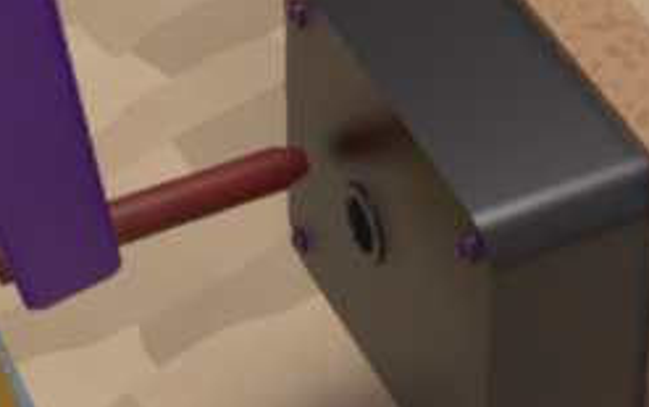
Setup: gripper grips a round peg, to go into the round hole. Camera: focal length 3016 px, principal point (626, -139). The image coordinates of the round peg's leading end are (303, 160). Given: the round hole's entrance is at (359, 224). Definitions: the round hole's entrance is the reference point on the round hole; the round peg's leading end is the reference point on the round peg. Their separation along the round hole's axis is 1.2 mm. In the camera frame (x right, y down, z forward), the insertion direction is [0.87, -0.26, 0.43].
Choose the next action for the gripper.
Move the round peg 11 mm down in the image and 11 mm closer to the camera. Then guide it straight in.
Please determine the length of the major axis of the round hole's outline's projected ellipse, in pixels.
58
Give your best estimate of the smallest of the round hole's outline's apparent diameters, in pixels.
18
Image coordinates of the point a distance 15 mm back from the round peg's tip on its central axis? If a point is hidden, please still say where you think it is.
(207, 192)
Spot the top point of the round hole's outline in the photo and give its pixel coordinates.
(350, 197)
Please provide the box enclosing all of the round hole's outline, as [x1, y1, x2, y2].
[346, 197, 371, 252]
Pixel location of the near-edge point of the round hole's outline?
(368, 222)
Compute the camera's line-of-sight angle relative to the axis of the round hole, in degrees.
72
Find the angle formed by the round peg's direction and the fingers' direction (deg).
79
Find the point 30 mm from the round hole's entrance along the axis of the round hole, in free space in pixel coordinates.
(160, 294)
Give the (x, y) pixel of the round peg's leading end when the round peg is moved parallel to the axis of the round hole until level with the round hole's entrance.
(311, 157)
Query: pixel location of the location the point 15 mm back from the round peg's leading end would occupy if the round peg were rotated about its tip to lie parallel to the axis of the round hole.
(207, 192)
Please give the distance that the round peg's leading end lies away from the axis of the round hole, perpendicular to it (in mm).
16
